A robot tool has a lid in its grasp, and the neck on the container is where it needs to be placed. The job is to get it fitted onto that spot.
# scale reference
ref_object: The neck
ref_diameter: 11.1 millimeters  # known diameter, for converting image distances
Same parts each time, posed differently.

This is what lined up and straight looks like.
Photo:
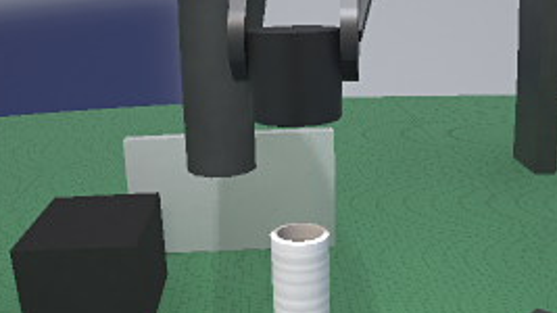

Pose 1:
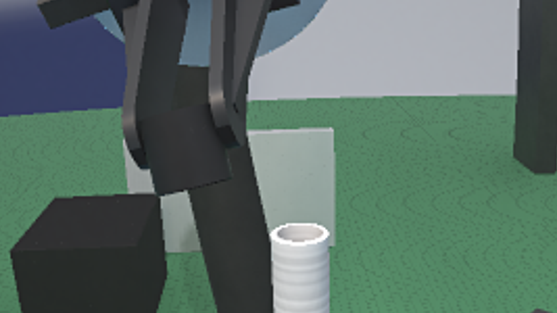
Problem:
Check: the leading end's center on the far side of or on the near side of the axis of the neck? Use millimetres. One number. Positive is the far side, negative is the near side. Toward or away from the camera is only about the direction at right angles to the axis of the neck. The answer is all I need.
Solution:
16.1
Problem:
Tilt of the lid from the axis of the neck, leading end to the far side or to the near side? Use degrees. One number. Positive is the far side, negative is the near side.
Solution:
-15

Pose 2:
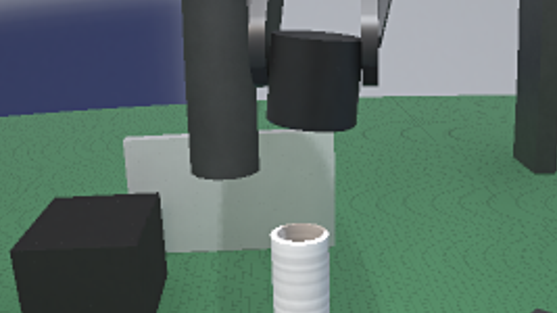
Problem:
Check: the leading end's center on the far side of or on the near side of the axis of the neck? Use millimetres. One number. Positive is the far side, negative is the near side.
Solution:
2.1
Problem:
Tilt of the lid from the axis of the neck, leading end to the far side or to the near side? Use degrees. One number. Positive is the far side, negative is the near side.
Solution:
0

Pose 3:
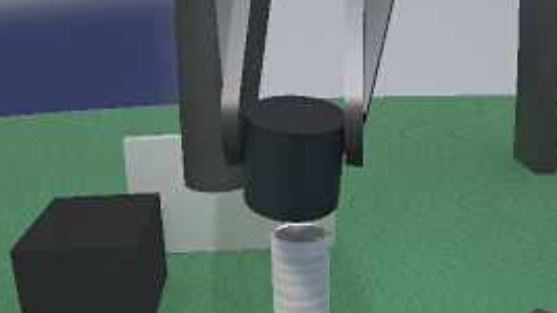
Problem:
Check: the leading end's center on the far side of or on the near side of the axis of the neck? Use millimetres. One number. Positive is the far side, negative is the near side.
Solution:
-8.7
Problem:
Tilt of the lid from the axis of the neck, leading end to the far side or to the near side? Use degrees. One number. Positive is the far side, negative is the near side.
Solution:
11

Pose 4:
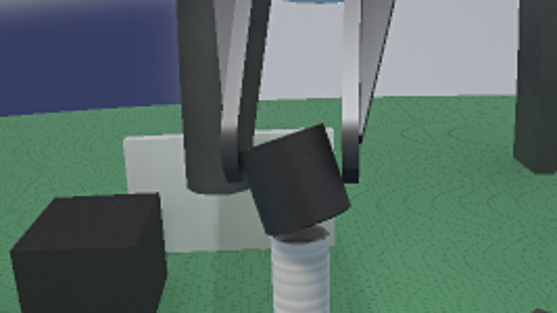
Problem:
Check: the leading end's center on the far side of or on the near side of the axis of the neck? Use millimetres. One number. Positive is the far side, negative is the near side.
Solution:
-3.4
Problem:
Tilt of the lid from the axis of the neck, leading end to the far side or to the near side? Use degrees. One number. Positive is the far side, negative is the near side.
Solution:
-12

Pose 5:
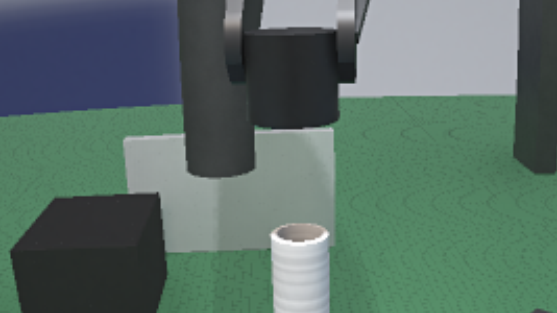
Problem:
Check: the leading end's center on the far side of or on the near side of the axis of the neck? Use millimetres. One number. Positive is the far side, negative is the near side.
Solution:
-0.3
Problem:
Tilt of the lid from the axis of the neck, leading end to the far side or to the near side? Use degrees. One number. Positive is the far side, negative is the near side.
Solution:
0

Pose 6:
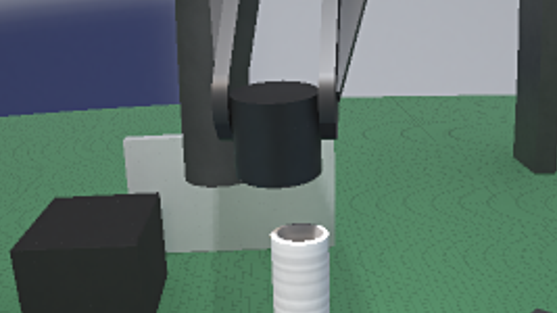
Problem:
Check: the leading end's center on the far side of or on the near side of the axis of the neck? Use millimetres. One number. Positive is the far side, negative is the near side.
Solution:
5.2
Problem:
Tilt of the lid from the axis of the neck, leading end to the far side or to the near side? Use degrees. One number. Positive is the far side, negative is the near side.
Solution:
5

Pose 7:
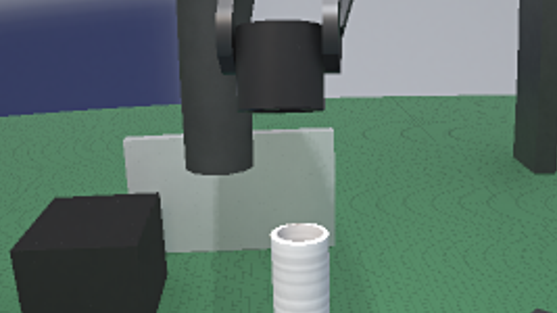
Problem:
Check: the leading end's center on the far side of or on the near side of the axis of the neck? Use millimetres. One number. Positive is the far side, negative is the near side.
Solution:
5.1
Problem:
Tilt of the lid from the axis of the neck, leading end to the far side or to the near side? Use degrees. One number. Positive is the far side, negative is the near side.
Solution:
-14
